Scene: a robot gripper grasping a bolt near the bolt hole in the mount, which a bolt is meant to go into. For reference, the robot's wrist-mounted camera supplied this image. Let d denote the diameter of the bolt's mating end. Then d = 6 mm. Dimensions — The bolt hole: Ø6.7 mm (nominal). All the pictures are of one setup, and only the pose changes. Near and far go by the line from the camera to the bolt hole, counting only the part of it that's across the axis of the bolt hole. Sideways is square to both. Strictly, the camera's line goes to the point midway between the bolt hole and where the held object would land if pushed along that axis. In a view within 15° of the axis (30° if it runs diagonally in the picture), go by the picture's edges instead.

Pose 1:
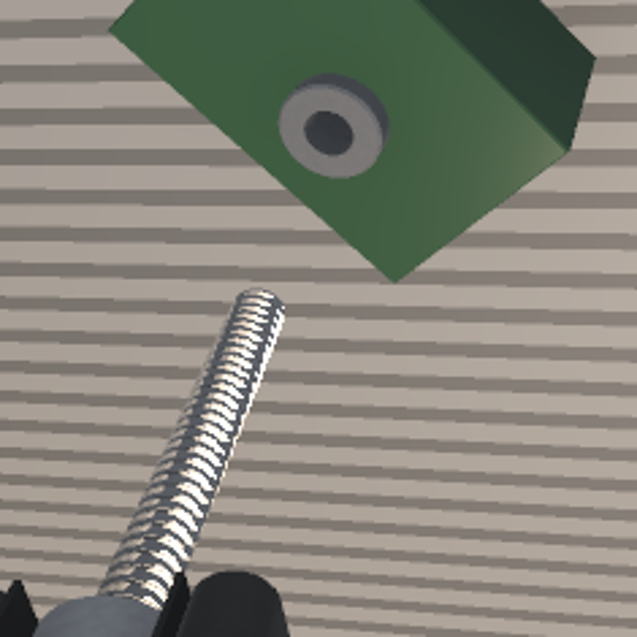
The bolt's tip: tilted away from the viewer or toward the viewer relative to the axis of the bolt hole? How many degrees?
away, 6°
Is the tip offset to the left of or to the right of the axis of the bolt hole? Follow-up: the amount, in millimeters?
right, 5 mm

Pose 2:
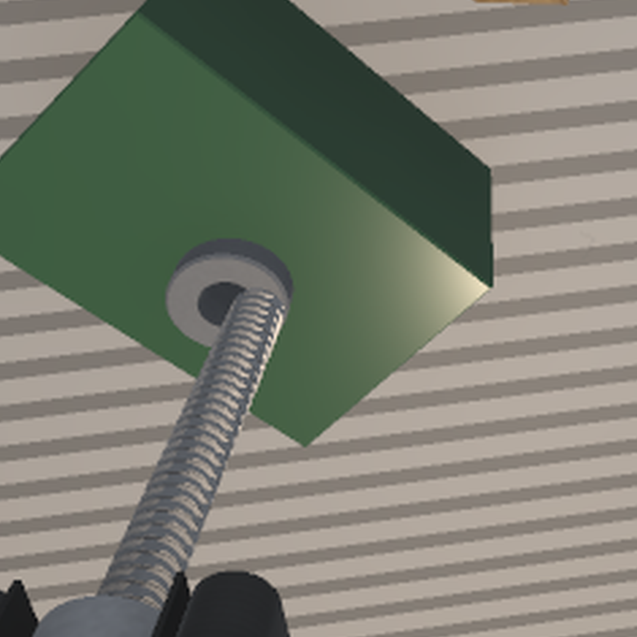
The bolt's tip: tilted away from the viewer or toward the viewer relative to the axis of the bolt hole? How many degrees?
toward, 2°
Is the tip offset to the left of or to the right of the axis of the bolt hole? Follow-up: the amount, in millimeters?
right, 4 mm

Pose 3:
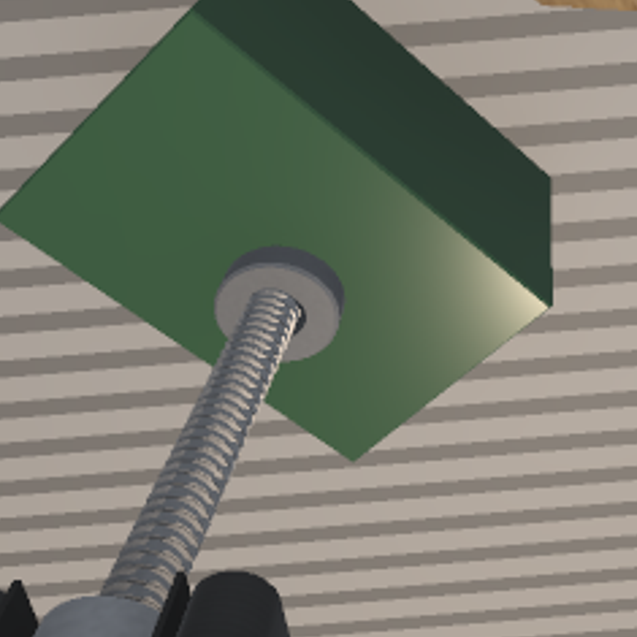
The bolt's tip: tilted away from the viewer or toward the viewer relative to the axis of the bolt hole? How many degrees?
toward, 1°
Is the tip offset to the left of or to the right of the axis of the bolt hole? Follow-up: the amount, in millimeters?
left, 1 mm

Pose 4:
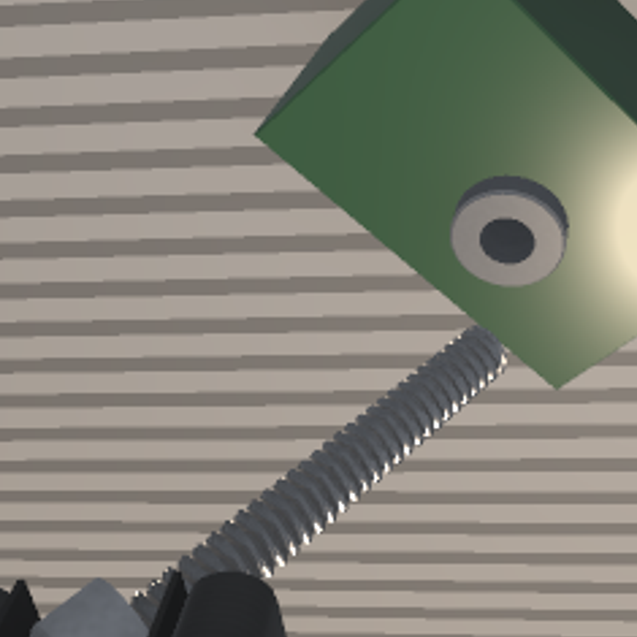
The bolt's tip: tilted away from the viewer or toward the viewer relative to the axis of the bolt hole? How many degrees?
toward, 8°
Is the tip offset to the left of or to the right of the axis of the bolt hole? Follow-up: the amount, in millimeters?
0 mm

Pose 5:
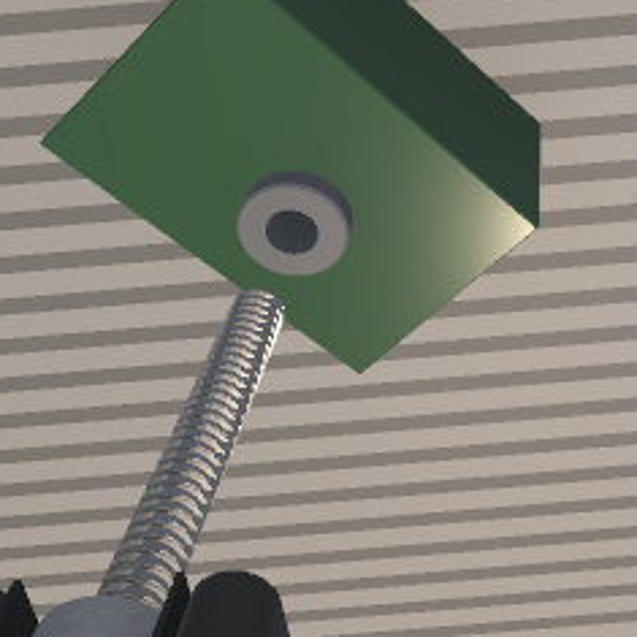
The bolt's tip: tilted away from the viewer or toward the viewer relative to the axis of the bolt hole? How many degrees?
0°
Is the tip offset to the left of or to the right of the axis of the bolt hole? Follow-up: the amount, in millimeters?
0 mm

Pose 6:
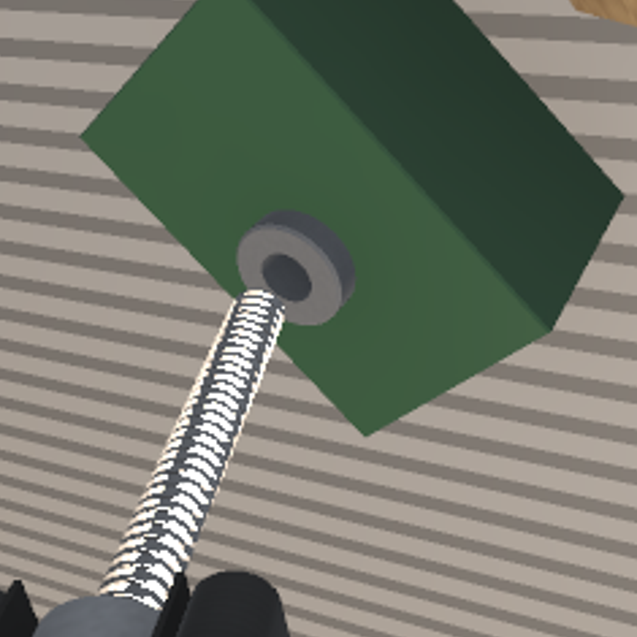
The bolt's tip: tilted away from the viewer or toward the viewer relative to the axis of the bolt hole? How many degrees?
away, 14°

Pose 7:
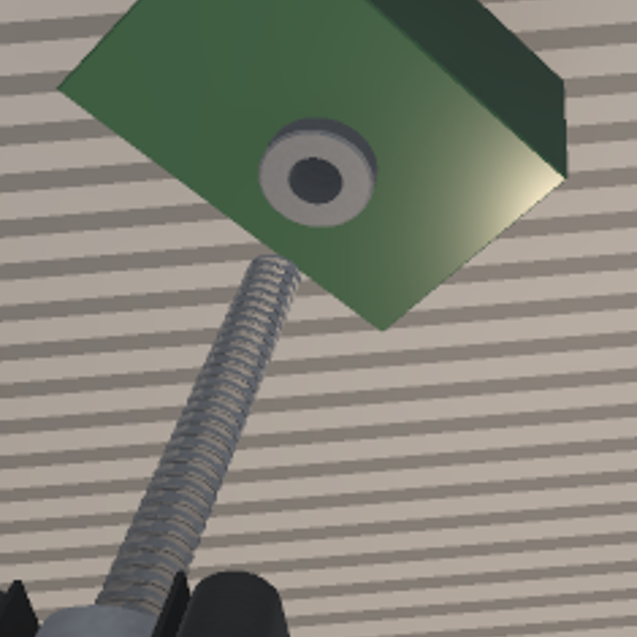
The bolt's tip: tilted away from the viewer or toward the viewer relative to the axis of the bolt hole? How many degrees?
toward, 8°
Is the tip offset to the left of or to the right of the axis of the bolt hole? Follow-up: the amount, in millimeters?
0 mm
